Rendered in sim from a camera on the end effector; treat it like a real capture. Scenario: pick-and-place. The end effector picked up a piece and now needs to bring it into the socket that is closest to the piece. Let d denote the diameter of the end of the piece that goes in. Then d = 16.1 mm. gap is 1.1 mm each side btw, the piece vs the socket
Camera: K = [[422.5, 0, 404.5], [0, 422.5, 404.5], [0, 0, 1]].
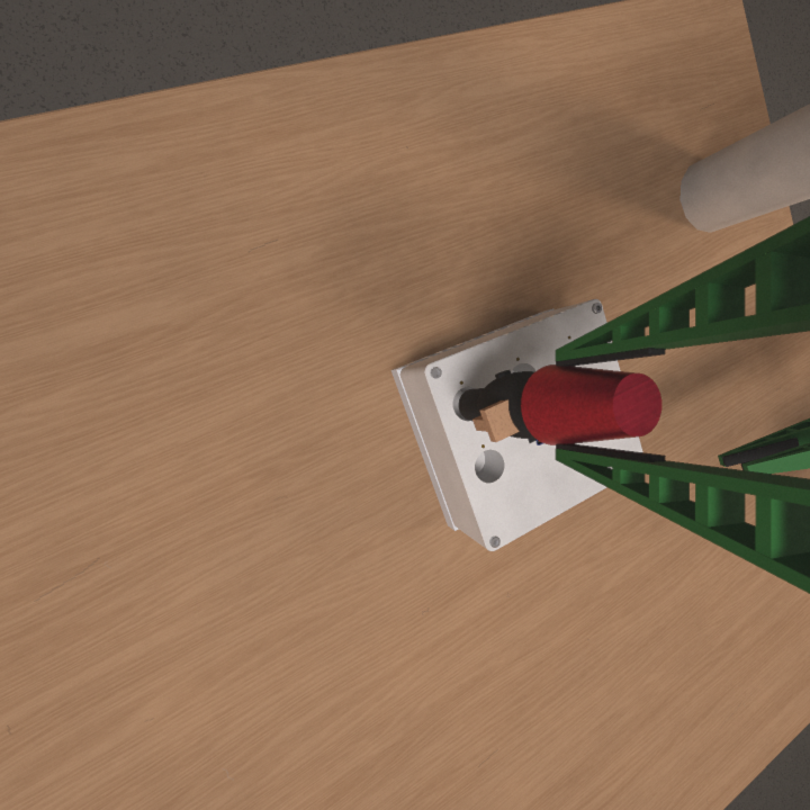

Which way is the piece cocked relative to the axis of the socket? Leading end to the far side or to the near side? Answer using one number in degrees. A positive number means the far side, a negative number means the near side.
0.0
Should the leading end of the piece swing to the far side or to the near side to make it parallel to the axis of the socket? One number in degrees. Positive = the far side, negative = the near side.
0.0
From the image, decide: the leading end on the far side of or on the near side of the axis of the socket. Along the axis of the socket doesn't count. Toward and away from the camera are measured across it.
Near side
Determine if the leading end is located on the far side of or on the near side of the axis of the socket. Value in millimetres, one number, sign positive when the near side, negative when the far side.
4
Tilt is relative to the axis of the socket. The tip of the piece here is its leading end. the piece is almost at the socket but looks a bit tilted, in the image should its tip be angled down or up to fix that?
its tip should be angled up.
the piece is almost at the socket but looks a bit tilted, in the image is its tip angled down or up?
its tip is angled down.
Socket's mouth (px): (468, 403)
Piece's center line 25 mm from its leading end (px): (498, 404)
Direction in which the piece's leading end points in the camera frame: [-0.32, 0.00, 0.95]
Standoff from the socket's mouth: 12 mm
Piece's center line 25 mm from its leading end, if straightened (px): (498, 407)
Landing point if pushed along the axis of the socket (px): (461, 404)
